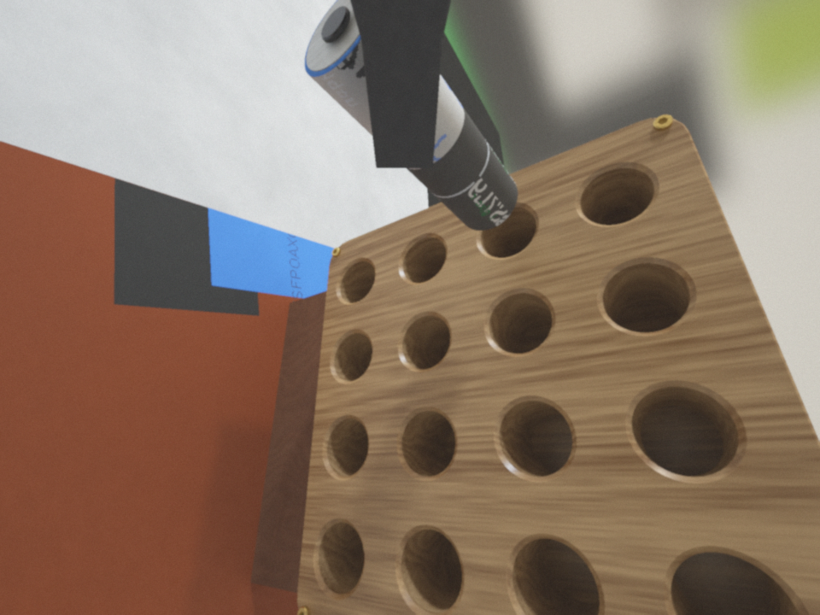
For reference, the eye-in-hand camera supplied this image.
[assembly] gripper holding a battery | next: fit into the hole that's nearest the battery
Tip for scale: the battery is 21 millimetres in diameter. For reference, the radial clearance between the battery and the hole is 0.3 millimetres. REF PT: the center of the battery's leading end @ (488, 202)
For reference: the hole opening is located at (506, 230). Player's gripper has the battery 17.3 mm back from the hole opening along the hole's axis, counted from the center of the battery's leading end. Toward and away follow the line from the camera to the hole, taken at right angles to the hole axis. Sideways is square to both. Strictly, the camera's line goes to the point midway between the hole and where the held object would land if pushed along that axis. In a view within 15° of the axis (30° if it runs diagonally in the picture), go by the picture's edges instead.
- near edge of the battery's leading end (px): (502, 223)
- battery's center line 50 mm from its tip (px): (399, 98)
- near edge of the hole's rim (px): (519, 250)
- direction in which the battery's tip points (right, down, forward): [0.58, 0.28, 0.76]
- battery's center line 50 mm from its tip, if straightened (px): (408, 86)
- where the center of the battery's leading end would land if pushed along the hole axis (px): (505, 228)
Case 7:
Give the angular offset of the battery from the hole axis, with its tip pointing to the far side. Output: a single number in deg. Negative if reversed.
1
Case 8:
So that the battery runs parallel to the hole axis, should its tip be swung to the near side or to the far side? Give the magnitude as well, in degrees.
near side, 1°
